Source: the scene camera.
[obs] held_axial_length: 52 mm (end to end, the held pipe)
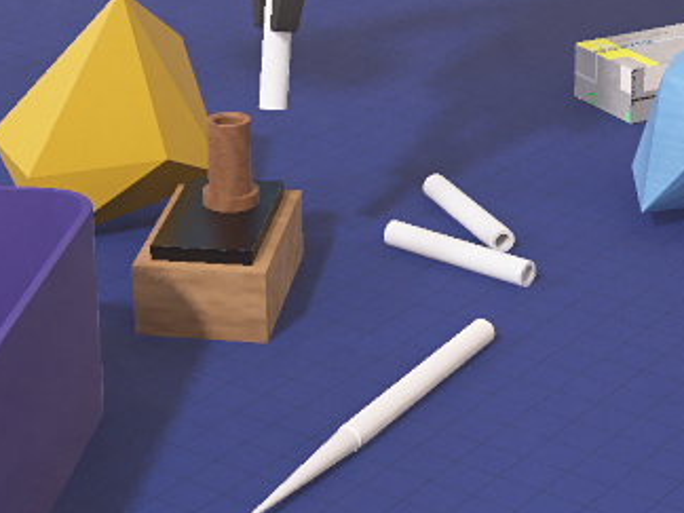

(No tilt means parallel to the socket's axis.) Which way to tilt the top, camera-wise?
Toward the camera.

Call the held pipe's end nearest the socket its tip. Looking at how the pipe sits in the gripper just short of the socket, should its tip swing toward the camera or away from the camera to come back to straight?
Its tip should swing 13° away from the camera.

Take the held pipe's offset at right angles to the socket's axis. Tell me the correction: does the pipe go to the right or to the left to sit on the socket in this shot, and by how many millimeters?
To the left, 13.7 millimeters

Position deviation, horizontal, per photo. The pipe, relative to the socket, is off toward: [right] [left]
Right

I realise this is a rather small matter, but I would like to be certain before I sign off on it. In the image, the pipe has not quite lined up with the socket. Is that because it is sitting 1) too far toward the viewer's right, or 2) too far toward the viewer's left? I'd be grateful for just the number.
1

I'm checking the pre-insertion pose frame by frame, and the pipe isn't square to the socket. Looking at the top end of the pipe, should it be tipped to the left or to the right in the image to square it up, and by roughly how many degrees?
To the left, about 5°
